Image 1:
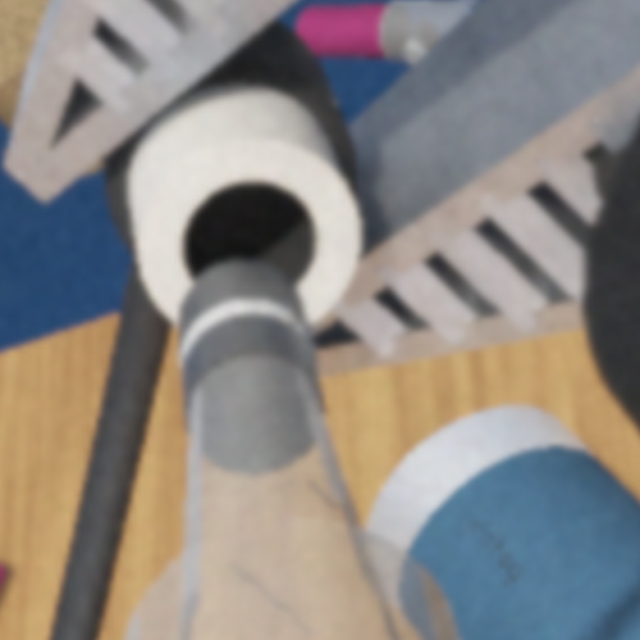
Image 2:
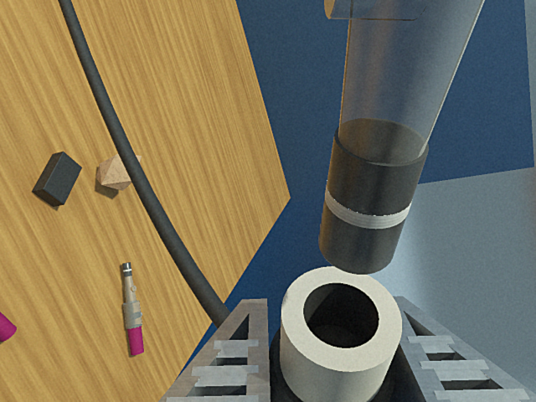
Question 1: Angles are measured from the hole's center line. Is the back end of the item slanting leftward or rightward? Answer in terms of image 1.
It slants leftward.

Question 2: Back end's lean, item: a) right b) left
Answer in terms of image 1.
b

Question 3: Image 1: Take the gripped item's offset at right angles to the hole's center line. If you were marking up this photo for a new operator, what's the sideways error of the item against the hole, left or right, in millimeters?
Left, 1.5 mm
